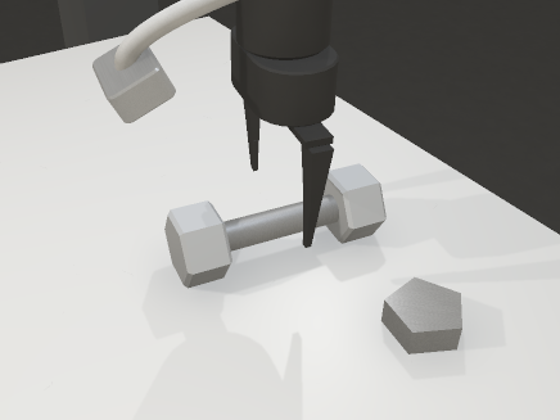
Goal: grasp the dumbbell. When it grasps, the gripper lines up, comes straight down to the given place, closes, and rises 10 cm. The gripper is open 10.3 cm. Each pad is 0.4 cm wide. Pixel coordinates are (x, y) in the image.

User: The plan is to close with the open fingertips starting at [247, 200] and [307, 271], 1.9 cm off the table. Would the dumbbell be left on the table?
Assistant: No
